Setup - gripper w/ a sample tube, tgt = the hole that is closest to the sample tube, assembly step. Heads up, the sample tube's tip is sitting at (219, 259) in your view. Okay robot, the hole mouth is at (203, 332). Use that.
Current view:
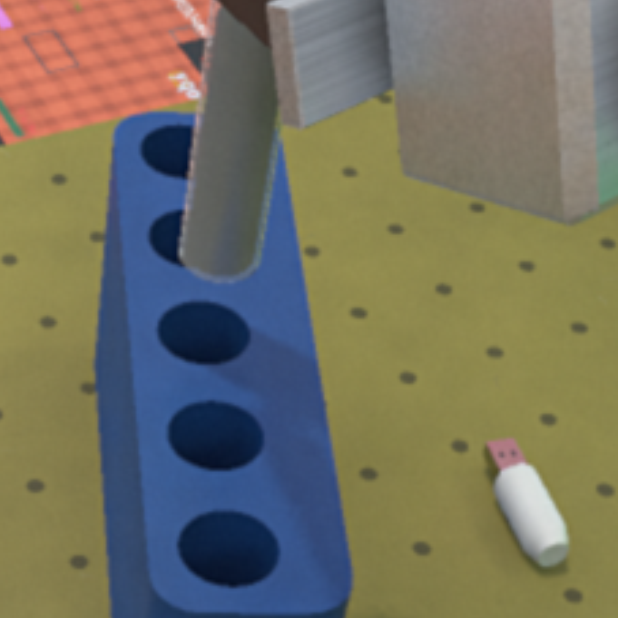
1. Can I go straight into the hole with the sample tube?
Yes. It's lined up and straight, so slide it straight in.

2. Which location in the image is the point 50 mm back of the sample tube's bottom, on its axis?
(245, 75)

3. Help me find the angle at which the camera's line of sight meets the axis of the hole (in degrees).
47 deg

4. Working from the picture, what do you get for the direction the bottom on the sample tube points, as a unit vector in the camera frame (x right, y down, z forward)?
[-0.04, 0.65, 0.76]

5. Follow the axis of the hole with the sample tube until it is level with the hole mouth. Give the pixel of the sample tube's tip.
(208, 336)

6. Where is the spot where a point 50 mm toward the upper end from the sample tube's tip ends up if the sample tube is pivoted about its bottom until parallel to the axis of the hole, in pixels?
(245, 75)
